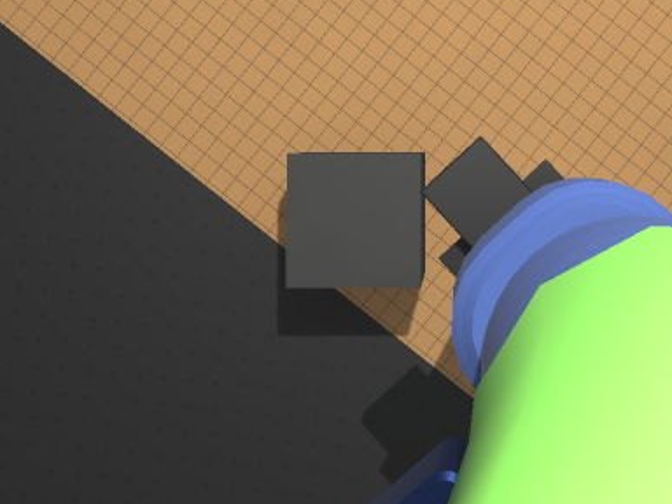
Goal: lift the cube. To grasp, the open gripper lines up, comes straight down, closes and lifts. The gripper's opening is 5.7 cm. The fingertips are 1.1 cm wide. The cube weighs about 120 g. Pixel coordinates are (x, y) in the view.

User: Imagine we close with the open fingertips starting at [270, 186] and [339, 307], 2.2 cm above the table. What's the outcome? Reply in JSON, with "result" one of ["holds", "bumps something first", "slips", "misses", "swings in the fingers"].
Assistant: {"result": "slips"}
